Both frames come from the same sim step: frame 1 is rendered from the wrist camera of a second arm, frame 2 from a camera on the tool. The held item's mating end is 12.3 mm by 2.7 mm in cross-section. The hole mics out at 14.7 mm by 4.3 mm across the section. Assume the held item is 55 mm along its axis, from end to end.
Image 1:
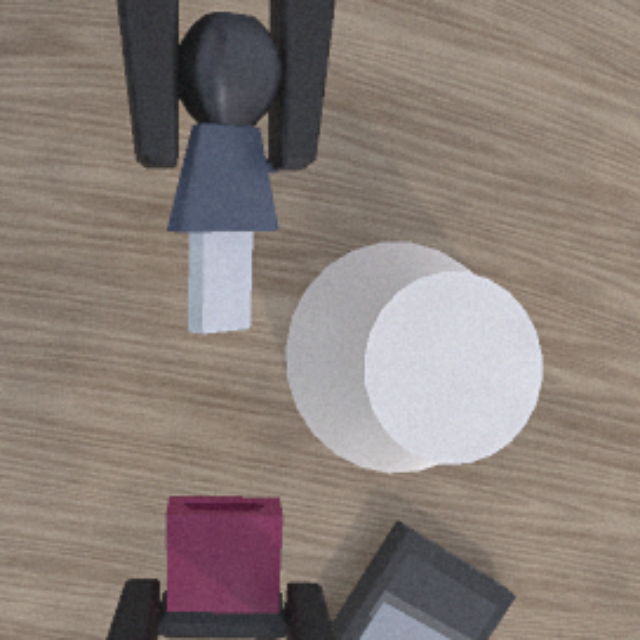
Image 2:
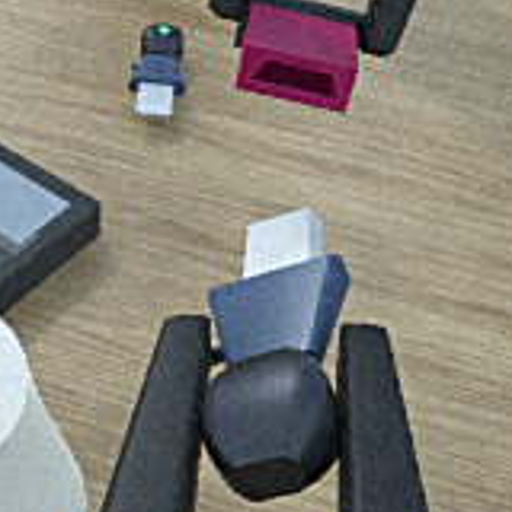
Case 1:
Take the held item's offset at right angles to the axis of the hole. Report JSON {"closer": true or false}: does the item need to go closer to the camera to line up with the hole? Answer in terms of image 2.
{"closer": true}
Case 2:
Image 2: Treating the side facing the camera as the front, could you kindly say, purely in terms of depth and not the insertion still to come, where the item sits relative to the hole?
Behind it
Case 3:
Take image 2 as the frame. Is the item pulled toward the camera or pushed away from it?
pushed
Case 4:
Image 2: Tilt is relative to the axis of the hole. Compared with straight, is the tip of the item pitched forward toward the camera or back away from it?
The tip is pitched back away from the camera.
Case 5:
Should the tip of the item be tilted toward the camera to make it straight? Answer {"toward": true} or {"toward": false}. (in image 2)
{"toward": true}
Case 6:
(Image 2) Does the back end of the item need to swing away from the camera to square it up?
Yes
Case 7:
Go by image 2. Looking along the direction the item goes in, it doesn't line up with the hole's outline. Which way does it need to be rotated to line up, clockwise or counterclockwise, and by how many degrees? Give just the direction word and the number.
clockwise 34
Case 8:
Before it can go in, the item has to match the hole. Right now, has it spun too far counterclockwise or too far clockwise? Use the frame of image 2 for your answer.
counterclockwise
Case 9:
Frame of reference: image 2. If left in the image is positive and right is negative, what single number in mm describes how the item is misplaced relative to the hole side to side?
+1.2 mm
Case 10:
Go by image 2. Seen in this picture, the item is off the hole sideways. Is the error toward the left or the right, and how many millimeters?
Toward the left, 1.2 mm
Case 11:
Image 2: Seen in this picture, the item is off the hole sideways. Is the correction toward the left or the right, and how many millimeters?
Toward the right, 1.2 mm
